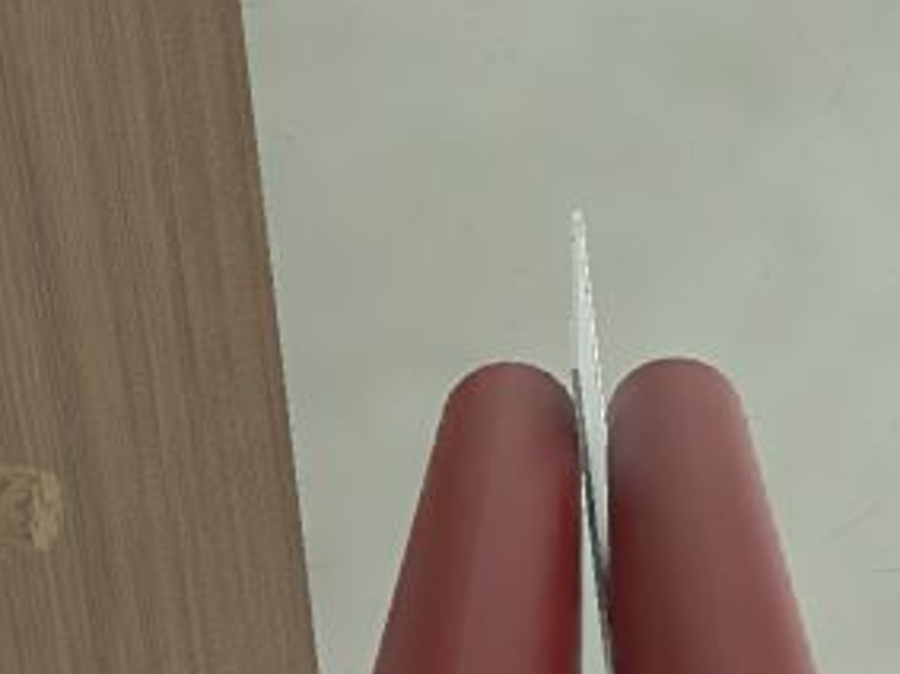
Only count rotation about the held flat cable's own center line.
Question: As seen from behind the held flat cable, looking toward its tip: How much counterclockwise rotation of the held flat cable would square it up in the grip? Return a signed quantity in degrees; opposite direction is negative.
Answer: -4
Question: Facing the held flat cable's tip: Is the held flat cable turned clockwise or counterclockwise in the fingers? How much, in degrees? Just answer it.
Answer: Clockwise, 4°
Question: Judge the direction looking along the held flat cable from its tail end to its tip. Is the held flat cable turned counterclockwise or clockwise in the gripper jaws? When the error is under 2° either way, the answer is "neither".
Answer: Counterclockwise
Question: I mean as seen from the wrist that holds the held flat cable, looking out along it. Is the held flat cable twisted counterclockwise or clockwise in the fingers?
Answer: Counterclockwise
